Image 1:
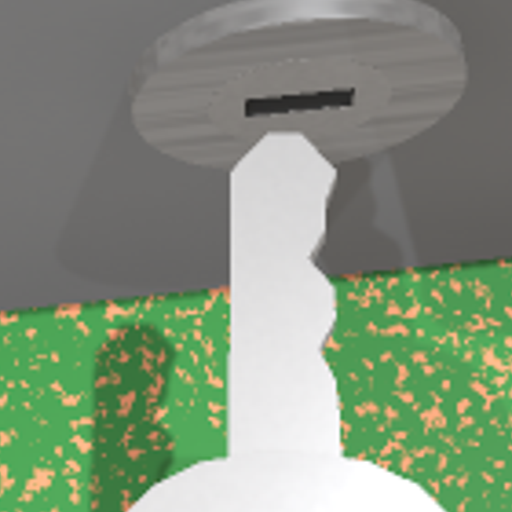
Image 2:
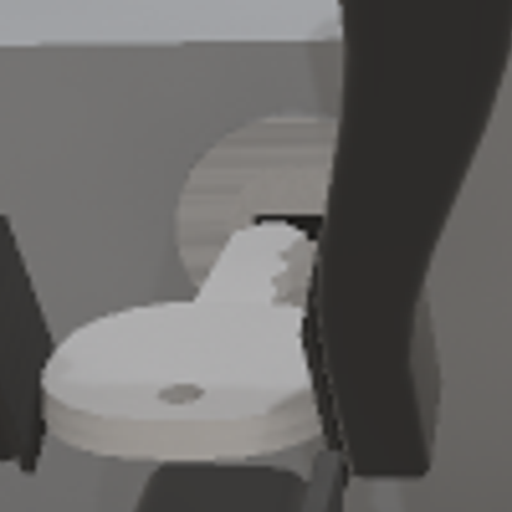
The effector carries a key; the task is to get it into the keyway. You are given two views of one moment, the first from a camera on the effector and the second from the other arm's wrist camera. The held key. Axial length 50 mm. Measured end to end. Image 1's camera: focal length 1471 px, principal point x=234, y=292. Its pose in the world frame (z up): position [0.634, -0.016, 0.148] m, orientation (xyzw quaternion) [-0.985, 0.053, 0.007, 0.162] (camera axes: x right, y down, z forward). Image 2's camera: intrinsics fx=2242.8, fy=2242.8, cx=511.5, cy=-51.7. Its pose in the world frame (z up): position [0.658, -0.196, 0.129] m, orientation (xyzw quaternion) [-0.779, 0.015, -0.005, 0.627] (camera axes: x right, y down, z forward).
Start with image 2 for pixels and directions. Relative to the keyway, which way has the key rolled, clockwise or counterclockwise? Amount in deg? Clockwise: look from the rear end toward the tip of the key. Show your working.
Across its tip, its midline runs from x=265, y=234 to x=286, y=235
Matched to the keyway, that would run from x=265, y=234 to x=286, y=235
So it's rolled about 0°
Answer: 0 degrees
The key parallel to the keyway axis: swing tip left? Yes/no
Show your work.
Tip at x=276, y=234
50 mm back along its center line: x=167, y=438
If it were straight, that would be at x=232, y=437
The difference has a component of 63.0 px left
At about 12.07 px/mm, that's 63.0 / 12.07 = 5.2 mm
Its rear end leans asin(5.2 / 50) = 6° that way, so its tip points right
Answer: yes
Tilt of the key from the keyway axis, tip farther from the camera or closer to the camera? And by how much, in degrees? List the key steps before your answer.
Tip at x=276, y=234
50 mm back along its center line: x=167, y=438
If it were straight, that would be at x=232, y=437
The difference has a component of 14.6 px farther from the camera
At about 11.18 px/mm, that's 14.6 / 11.18 = 1.3 mm
Its rear end leans asin(1.3 / 50) = 1° that way, so its tip points closer to the camera
Answer: closer, 1 degree
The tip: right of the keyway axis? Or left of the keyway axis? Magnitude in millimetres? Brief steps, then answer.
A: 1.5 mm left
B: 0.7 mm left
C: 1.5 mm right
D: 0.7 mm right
Tip at x=276, y=234, keyway at x=292, y=228
Gap along the axis ≈ 3.0 mm
Pushed straight in, it lands at x=278, y=225
Its miss has a component of 14.5 px left
Scale that way ≈ 9.43 px/mm
Offset = 14.5 / 9.43 = 1.5 mm
Answer: A
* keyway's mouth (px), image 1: x=299, y=102
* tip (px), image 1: x=283, y=140
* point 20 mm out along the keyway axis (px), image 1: x=332, y=362
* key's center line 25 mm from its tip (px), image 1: x=285, y=479
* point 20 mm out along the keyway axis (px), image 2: x=278, y=296
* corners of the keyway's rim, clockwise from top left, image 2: x=254, y=215, x=329, y=213, x=330, y=240, x=254, y=242
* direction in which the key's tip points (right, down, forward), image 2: [0.08, -0.22, 0.97]
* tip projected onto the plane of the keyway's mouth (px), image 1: x=279, y=102
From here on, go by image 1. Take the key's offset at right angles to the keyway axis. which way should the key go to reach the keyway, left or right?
right
